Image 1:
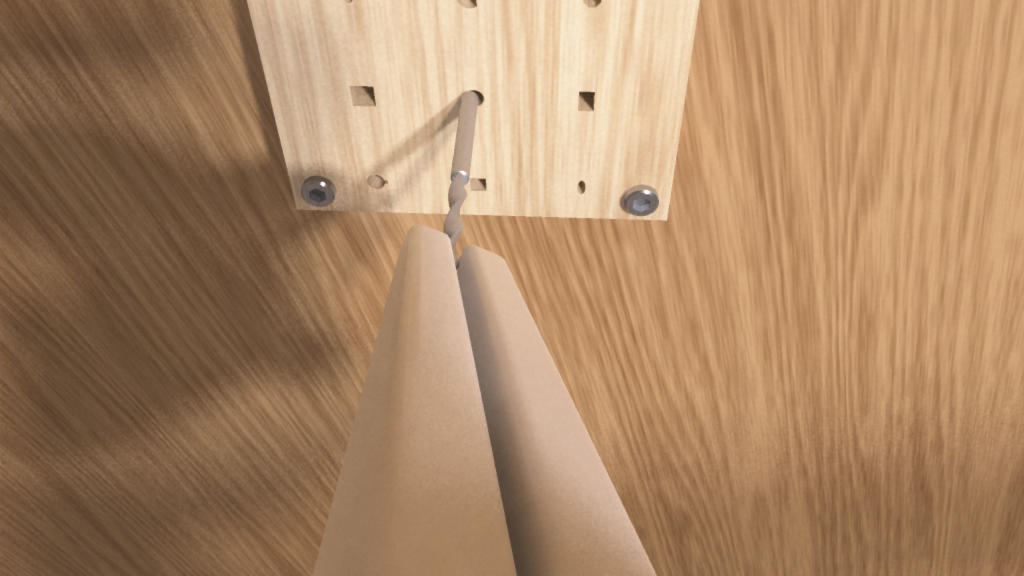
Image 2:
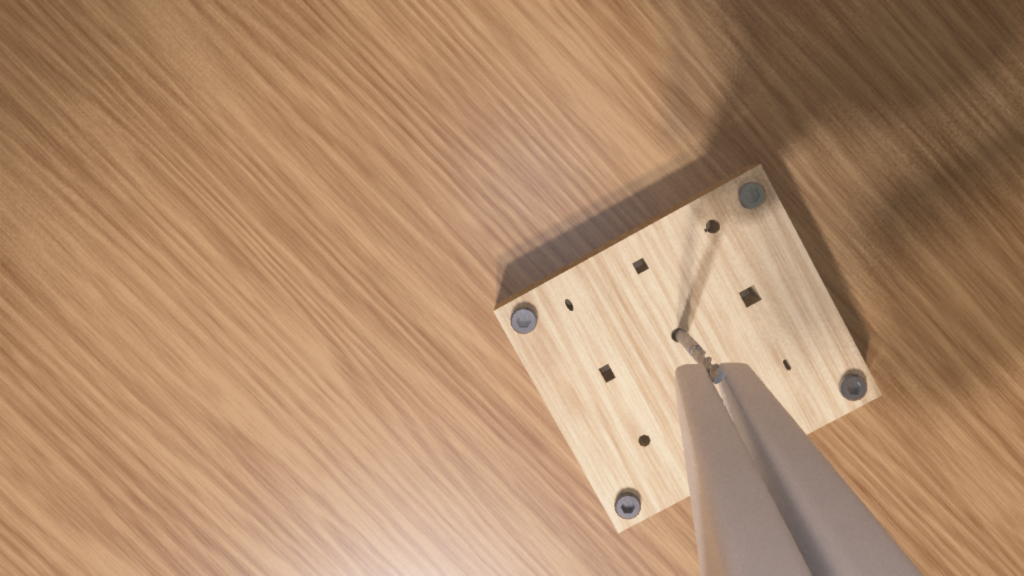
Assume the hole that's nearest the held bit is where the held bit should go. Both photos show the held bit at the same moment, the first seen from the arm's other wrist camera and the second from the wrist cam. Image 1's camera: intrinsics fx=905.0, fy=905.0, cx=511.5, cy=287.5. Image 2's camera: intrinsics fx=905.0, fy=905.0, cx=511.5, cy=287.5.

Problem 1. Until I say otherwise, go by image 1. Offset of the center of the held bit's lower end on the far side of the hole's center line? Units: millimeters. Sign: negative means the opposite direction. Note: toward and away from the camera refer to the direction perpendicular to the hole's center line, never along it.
0
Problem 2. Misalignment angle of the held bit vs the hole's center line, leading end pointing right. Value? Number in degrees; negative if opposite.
-1
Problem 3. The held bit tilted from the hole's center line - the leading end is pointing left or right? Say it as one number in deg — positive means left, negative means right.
+1
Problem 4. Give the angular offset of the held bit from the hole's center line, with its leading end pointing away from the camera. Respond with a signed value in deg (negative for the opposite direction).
0
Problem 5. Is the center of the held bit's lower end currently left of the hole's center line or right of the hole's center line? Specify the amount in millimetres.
1 mm left
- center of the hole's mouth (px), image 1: (474, 98)
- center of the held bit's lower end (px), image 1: (470, 97)
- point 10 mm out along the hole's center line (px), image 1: (468, 132)
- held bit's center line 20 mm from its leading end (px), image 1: (460, 169)
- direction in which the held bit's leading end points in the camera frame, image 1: [0.04, -0.72, 0.69]
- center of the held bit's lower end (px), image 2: (681, 335)
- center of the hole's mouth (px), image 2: (678, 335)
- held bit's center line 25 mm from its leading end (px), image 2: (698, 353)
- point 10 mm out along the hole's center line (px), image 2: (685, 341)
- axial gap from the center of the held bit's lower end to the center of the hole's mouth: 0 mm
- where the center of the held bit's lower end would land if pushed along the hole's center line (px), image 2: (681, 335)
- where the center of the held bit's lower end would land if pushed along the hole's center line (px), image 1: (470, 96)
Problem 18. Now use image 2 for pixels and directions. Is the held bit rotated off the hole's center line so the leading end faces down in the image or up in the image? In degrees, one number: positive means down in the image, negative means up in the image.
0
